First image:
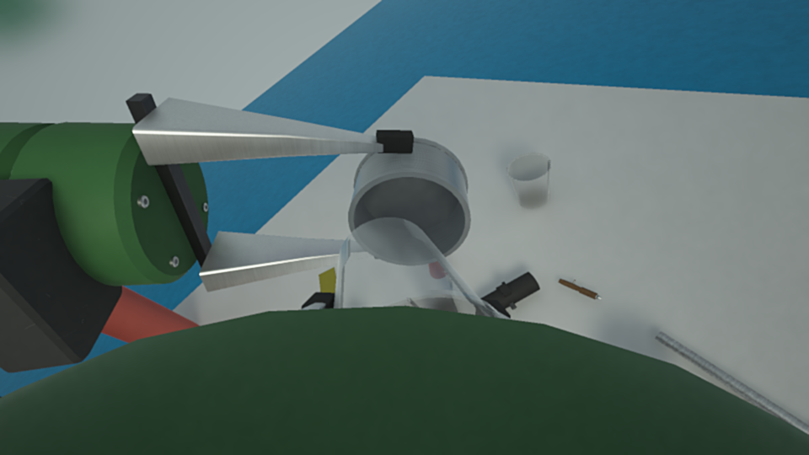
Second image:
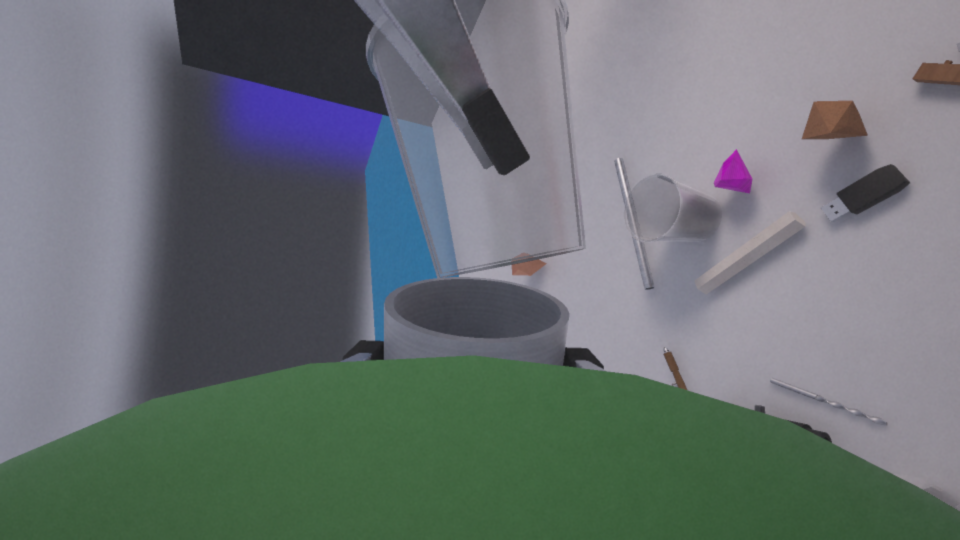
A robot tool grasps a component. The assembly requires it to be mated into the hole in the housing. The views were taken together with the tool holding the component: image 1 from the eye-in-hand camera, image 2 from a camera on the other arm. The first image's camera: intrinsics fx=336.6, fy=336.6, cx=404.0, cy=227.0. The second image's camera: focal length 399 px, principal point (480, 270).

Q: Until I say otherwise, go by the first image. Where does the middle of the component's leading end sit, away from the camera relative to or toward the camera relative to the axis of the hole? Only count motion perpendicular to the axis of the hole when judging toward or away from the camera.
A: Away
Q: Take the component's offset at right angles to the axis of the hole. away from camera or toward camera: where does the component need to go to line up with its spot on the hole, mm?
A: toward camera, 8.7 mm
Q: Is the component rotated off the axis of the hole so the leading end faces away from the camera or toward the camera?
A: Away
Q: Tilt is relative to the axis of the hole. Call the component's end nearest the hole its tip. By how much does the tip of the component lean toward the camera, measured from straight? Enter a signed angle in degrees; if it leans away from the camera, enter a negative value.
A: -16°
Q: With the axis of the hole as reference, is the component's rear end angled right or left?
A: Right
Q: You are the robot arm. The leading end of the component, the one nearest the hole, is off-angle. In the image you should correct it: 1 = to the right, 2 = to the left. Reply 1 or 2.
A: 1
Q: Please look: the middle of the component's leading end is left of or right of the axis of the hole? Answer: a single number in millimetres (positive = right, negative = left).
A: -9.6
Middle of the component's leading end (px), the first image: (385, 259)
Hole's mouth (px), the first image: (409, 224)
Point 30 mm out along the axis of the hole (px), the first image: (407, 271)
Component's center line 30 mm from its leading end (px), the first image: (398, 300)
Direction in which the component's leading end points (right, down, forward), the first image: [-0.21, -0.44, 0.87]
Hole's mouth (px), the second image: (477, 302)
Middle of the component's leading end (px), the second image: (510, 263)
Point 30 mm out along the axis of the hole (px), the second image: (483, 210)
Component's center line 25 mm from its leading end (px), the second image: (493, 179)
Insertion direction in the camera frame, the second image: [-0.07, 0.96, 0.26]
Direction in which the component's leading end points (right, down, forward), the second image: [0.20, 0.98, 0.02]
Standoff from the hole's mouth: 16.4 mm
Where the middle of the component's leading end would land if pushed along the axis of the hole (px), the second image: (505, 315)
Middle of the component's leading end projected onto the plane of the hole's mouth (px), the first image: (388, 235)
